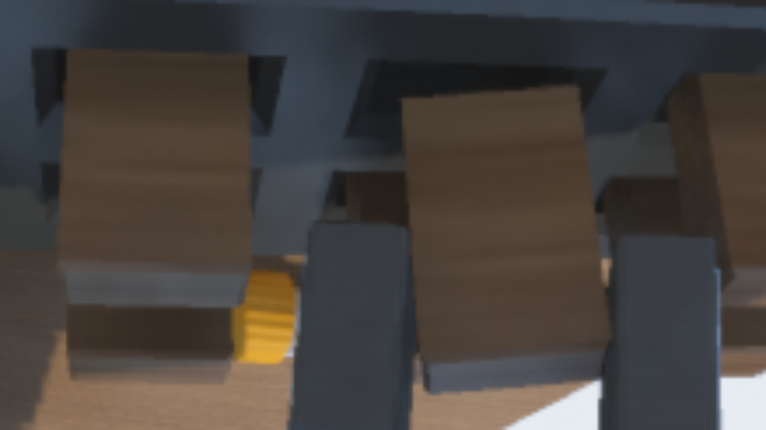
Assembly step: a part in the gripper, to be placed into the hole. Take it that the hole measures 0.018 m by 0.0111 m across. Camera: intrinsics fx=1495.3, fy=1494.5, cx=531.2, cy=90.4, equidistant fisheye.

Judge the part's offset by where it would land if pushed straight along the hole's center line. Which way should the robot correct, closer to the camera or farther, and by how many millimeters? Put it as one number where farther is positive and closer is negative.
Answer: -1.0 mm

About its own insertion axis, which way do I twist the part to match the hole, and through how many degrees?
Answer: Clockwise, through 13 degrees.

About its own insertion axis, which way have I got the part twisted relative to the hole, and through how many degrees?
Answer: Counterclockwise, through 13 degrees.

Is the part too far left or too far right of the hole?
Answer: right

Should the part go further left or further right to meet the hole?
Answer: left

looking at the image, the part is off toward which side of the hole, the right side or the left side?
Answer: the right side
